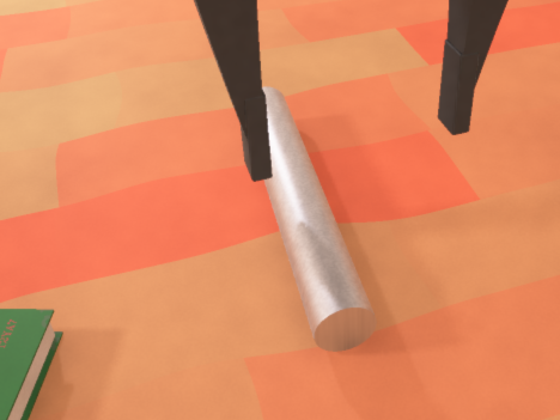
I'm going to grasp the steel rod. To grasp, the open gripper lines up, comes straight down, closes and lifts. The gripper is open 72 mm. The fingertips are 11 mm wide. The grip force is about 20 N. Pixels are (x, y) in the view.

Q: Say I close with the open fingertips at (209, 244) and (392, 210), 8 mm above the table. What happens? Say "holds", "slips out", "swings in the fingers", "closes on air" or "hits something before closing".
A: holds
